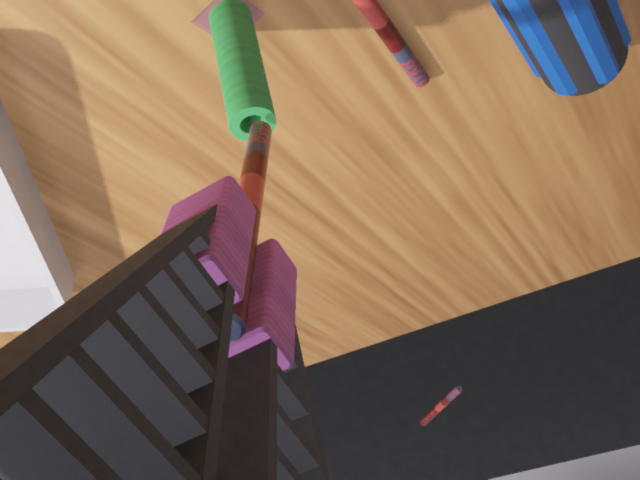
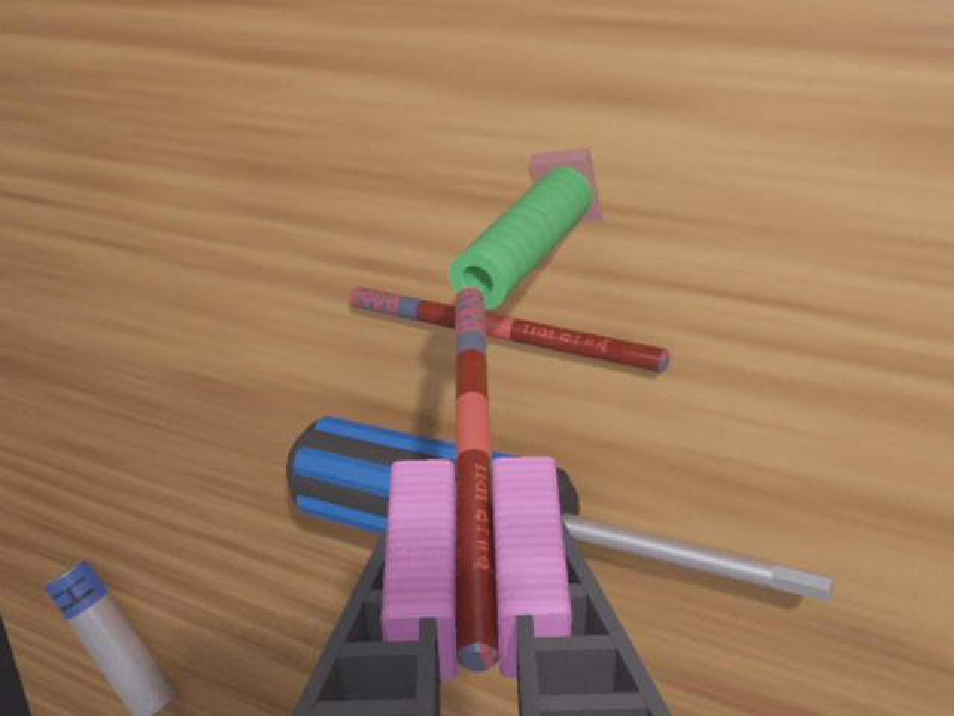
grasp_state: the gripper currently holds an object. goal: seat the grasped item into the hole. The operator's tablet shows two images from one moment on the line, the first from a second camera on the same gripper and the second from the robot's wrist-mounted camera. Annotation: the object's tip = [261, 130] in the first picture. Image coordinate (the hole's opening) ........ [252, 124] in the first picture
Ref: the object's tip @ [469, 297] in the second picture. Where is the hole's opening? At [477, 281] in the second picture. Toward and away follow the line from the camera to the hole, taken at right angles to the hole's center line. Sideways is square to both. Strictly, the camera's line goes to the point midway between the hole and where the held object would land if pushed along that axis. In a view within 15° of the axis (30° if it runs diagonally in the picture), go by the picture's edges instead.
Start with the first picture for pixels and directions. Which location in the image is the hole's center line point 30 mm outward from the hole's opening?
[277, 241]
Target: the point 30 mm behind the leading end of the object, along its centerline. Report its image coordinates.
[250, 193]
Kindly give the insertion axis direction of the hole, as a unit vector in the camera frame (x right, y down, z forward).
[-0.20, -0.81, 0.55]
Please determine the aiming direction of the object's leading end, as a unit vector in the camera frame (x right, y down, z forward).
[0.00, -0.50, 0.87]
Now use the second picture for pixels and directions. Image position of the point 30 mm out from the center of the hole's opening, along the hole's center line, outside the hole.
[376, 381]
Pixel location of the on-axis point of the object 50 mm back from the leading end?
[475, 531]
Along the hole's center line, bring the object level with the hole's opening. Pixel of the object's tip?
[477, 289]
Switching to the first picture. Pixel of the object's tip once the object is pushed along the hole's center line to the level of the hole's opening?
[259, 121]
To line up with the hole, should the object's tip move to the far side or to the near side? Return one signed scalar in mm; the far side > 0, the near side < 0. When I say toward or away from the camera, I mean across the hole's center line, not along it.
0.5
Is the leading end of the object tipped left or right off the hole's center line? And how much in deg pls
Right, 7.9°
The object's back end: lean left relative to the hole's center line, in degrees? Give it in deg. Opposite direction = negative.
7.9
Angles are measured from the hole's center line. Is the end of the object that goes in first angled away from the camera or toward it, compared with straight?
away
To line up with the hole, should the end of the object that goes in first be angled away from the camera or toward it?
toward
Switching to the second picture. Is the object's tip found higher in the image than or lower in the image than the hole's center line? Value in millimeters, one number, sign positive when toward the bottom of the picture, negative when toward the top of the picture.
0.9
